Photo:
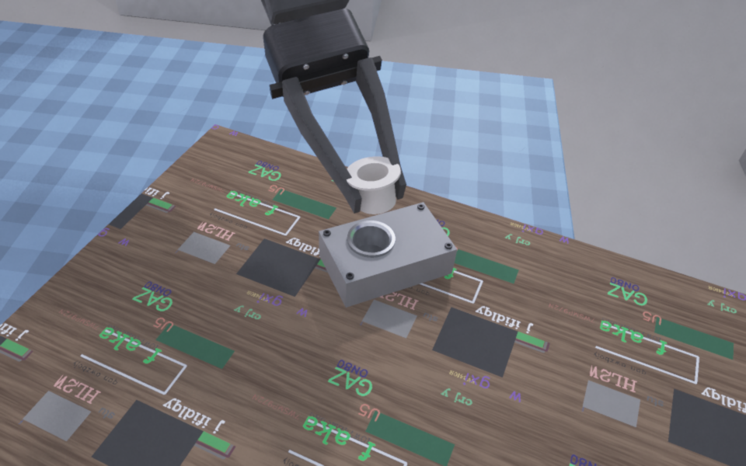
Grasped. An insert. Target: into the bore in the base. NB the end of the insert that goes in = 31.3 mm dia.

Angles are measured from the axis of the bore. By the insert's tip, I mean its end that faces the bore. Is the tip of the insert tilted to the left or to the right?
The tip is tilted to the right.

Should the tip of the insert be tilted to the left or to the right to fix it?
The tip should be tilted to the left.

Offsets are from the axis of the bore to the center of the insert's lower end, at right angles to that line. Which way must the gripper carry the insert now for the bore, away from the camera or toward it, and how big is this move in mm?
Away from the camera, 5.5 mm.

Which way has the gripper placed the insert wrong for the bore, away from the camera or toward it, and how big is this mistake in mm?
Toward the camera, 5.5 mm.

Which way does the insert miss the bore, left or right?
right

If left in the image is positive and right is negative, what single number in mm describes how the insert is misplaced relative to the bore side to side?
-2.2 mm

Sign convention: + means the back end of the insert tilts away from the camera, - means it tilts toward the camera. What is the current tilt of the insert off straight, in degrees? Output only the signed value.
+5.1
